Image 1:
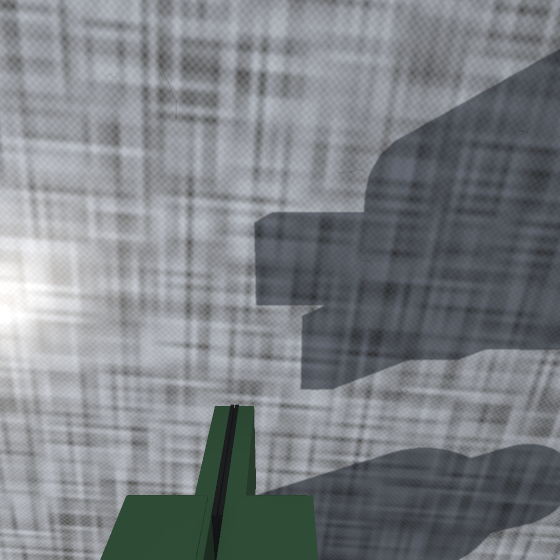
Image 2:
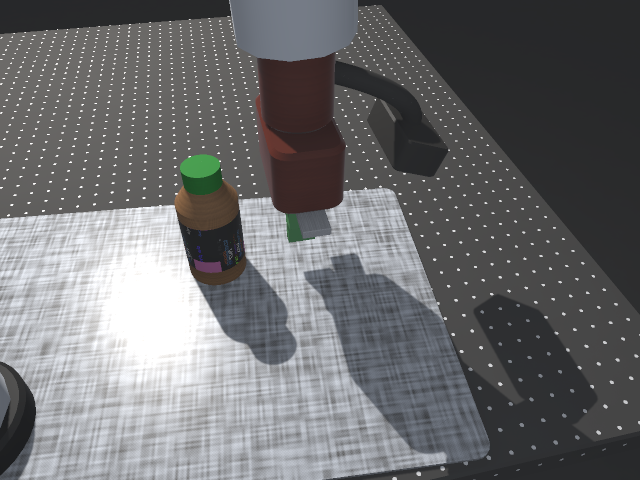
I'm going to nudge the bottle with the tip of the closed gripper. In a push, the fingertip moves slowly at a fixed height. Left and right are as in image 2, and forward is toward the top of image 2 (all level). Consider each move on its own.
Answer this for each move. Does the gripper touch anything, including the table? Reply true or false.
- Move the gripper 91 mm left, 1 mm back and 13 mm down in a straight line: true
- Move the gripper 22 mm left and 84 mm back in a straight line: false
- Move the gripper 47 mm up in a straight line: false
